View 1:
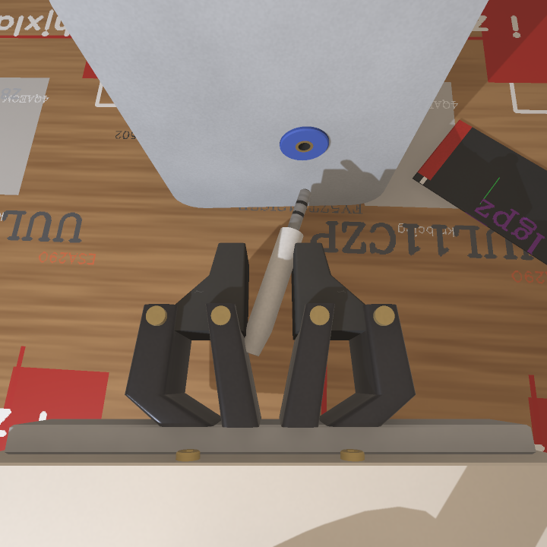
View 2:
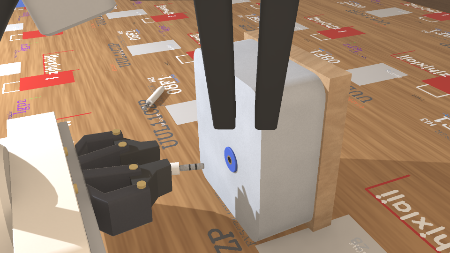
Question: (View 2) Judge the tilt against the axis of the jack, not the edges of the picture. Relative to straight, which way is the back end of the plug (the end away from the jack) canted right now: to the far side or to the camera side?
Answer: Far side
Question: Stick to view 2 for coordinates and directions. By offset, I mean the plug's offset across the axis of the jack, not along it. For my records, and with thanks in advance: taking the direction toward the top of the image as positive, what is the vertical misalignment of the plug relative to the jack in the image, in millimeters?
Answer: +1 mm
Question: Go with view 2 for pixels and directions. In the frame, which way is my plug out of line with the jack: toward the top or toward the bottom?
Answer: top
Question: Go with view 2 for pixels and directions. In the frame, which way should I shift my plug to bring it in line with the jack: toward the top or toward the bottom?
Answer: bottom
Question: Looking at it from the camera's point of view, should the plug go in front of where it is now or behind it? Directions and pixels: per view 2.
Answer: behind
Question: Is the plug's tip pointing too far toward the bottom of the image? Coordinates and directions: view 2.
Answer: Yes
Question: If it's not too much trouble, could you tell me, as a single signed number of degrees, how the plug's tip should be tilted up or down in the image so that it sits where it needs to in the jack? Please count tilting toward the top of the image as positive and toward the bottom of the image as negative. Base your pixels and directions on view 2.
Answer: +11°
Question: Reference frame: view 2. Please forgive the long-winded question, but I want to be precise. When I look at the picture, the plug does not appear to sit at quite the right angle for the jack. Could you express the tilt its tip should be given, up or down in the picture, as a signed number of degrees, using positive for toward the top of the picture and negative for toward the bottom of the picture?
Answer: +11°
